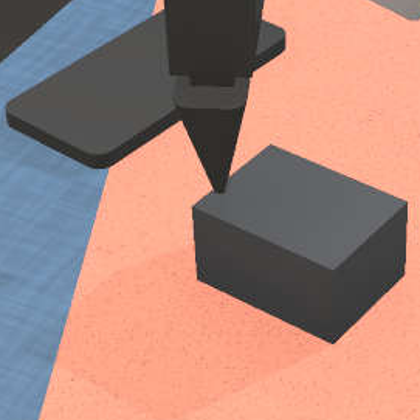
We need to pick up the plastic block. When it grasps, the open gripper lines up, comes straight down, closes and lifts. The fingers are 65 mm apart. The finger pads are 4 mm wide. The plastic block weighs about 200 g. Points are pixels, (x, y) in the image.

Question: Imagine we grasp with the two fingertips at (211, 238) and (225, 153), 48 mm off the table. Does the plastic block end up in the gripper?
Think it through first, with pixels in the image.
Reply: Way in: clear.
Between the pads: nothing. They close 4 mm short of it.
Answer: No
